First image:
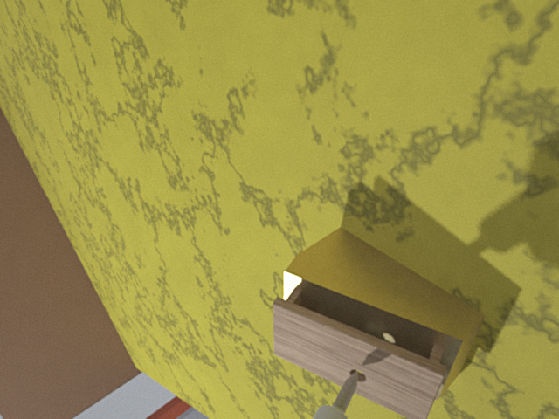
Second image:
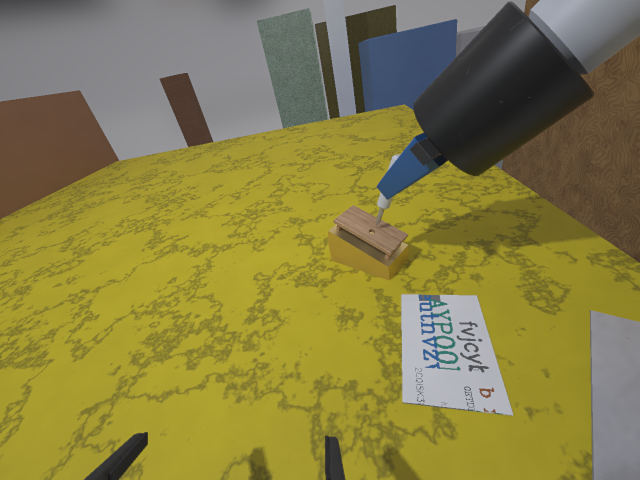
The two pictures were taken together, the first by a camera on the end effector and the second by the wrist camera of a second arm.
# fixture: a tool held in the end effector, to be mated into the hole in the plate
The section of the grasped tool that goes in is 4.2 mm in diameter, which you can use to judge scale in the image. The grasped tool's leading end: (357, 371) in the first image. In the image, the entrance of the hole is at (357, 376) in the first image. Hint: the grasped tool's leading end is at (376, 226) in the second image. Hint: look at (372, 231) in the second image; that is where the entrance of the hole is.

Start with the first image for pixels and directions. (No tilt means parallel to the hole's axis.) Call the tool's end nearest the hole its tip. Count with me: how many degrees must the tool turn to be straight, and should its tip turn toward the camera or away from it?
9.8 degrees, toward the camera.

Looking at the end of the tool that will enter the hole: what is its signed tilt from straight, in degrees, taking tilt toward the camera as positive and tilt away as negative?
-9.8°

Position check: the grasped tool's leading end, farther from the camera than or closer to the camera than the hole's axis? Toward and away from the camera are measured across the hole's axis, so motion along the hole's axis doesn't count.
closer

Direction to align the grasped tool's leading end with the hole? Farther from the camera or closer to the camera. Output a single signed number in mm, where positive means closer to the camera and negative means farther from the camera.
-5.6
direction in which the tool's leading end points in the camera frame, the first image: [0.48, -0.37, 0.79]
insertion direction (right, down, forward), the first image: [0.48, -0.52, 0.71]
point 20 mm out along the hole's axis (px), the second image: (377, 213)
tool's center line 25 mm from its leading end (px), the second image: (384, 201)
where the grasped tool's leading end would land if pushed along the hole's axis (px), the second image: (375, 228)
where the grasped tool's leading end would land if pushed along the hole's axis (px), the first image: (359, 366)

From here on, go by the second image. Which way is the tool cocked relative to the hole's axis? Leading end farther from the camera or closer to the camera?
closer

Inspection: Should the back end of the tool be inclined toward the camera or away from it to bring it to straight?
The back end should be inclined 9.6° toward the camera.

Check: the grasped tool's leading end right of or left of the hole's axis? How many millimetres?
right, 2.0 mm

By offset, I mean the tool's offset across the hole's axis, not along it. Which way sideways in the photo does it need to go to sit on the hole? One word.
left
